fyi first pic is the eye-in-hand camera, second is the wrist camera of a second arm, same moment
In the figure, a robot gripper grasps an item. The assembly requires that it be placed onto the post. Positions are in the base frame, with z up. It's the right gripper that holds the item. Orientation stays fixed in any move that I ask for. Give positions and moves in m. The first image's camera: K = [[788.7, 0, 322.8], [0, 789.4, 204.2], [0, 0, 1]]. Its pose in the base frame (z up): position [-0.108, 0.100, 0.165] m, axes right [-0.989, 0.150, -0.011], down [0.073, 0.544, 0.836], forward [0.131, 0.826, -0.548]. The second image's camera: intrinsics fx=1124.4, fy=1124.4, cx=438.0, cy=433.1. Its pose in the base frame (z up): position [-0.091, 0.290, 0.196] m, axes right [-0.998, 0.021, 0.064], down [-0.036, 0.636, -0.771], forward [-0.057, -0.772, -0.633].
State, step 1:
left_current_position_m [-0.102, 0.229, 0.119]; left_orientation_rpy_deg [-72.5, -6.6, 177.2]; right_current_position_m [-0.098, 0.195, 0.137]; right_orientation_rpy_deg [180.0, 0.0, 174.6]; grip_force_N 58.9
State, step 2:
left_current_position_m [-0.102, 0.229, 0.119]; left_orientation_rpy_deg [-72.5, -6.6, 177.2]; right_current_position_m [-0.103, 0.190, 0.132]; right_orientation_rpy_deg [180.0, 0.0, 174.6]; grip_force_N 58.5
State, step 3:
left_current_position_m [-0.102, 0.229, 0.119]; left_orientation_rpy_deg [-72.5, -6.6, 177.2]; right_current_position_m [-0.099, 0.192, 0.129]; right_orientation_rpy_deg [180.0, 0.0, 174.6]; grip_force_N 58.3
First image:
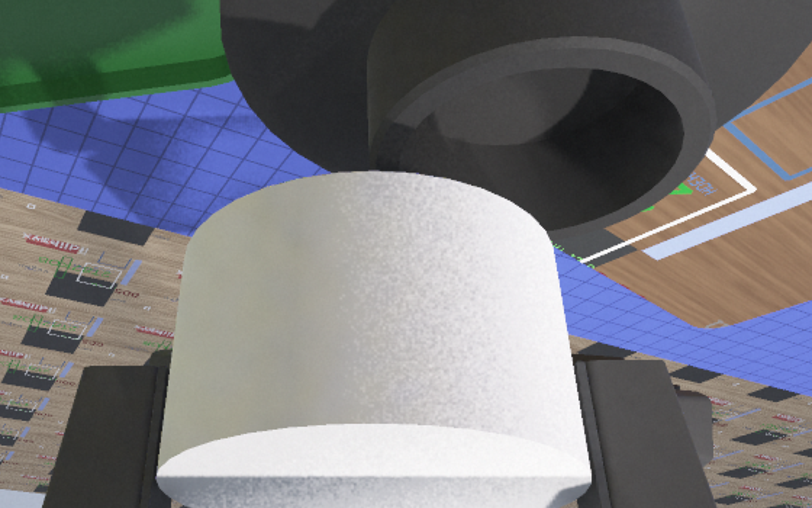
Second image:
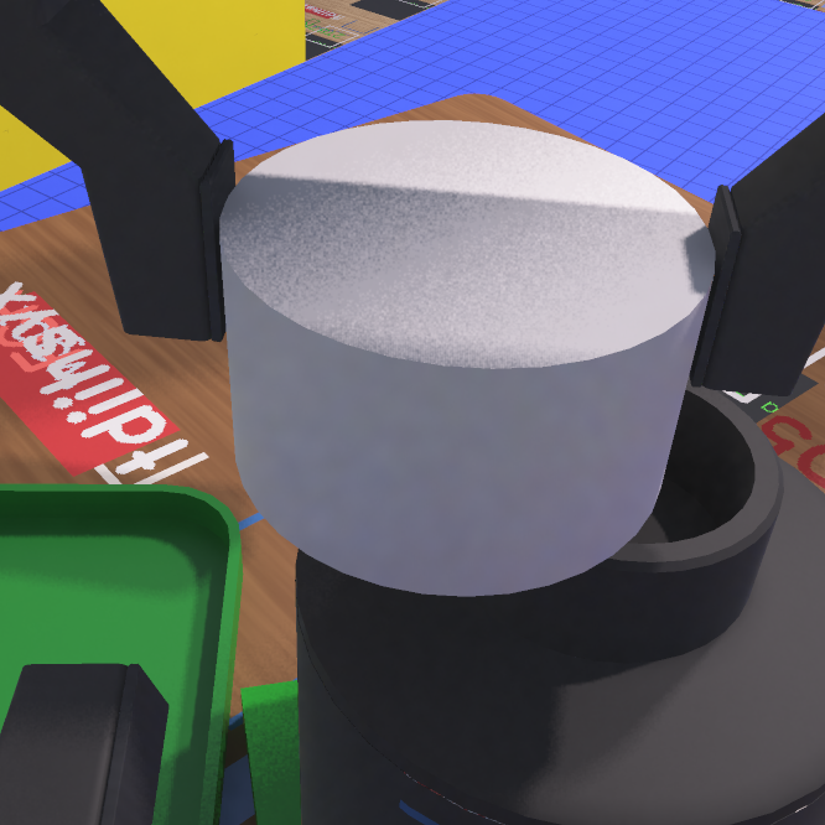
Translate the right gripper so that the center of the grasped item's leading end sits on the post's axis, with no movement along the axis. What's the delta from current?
[-0.022, -0.010, 0.000]

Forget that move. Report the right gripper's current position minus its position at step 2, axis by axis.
[0.004, 0.002, -0.003]
